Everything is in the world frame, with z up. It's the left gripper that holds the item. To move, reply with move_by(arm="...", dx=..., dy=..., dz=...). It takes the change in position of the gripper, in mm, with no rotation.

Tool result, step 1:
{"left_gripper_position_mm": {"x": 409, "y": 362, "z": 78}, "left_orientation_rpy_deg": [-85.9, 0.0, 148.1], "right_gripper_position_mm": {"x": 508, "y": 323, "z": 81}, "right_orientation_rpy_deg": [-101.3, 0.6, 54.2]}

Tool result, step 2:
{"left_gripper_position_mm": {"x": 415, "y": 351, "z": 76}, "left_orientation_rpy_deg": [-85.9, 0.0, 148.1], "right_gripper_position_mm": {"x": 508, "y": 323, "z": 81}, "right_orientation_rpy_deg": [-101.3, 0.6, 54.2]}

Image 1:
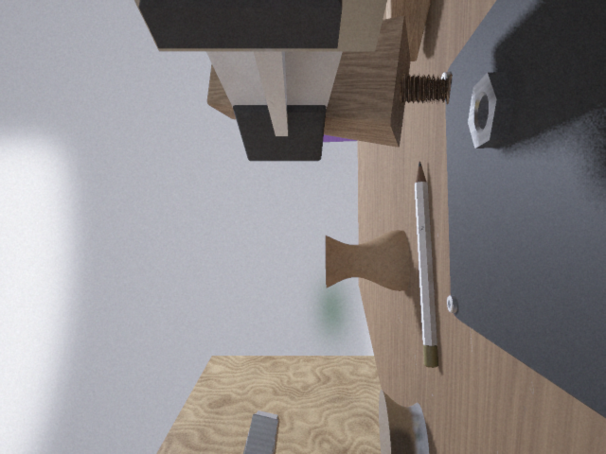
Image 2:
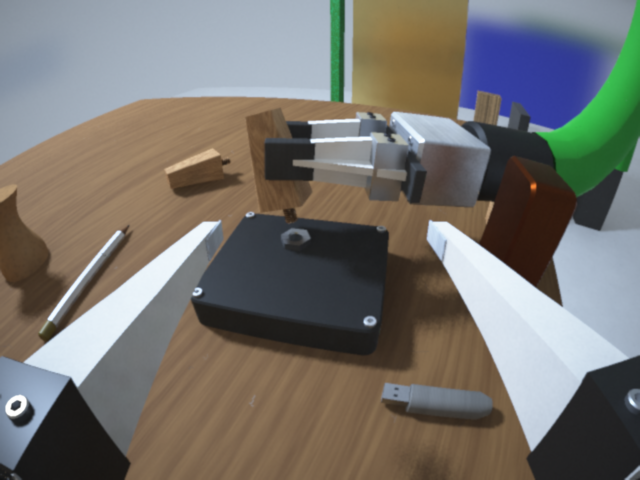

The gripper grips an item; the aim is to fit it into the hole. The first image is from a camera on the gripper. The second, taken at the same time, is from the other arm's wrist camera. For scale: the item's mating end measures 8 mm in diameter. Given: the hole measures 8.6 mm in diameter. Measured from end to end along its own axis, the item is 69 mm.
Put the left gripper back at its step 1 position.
move_by(arm="left", dx=-6, dy=11, dz=2)

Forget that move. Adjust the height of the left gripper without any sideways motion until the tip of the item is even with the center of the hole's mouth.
move_by(arm="left", dx=0, dy=0, dz=-6)

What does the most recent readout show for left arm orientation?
[-85.9, 0.0, 148.1]
